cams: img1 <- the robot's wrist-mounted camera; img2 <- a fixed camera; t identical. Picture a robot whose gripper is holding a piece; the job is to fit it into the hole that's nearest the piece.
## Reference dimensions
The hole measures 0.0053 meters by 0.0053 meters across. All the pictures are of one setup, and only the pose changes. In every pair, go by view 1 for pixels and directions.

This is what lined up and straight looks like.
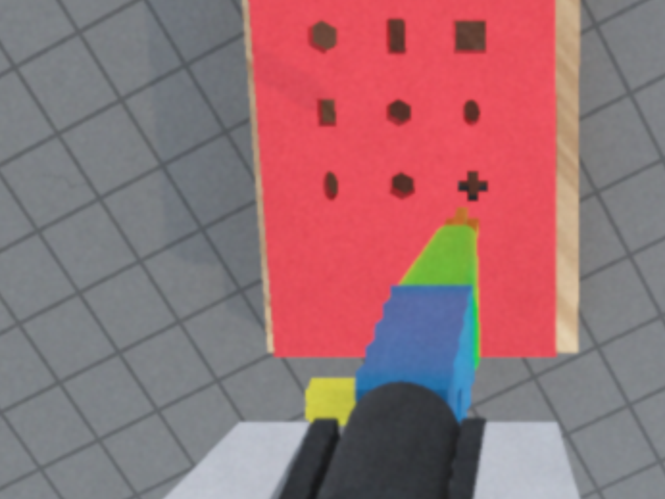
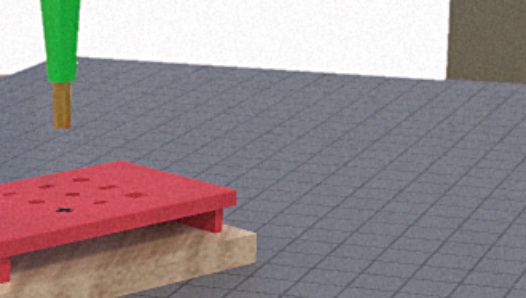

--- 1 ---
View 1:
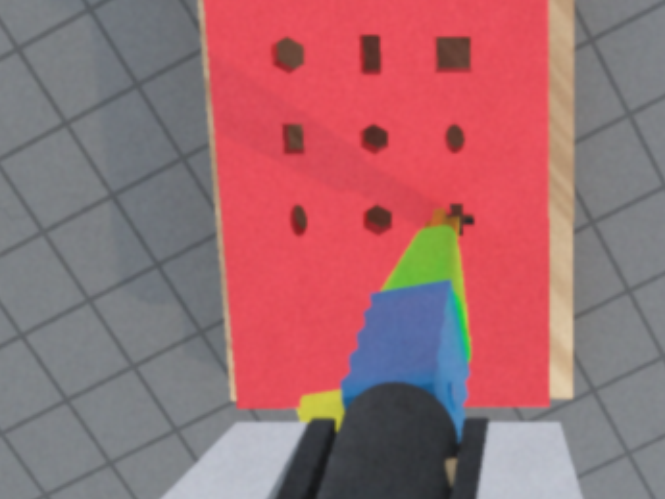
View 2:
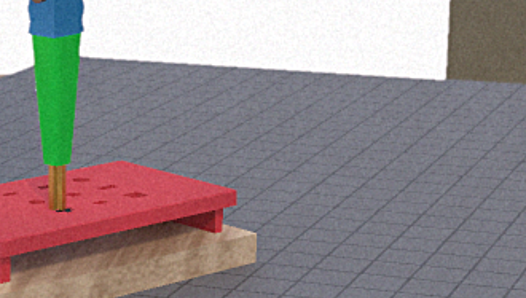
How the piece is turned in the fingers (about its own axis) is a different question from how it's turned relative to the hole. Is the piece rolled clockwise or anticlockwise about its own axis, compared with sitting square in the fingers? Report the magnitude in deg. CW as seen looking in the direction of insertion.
anticlockwise, 10°

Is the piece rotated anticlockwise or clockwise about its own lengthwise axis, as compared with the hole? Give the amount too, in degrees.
anticlockwise, 10°

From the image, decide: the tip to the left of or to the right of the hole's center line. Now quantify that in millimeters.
left, 1.9 mm

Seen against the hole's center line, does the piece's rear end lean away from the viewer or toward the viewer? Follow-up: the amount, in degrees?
0°

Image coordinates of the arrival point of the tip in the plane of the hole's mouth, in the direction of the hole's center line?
(442, 223)

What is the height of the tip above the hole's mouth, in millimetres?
0.2 mm
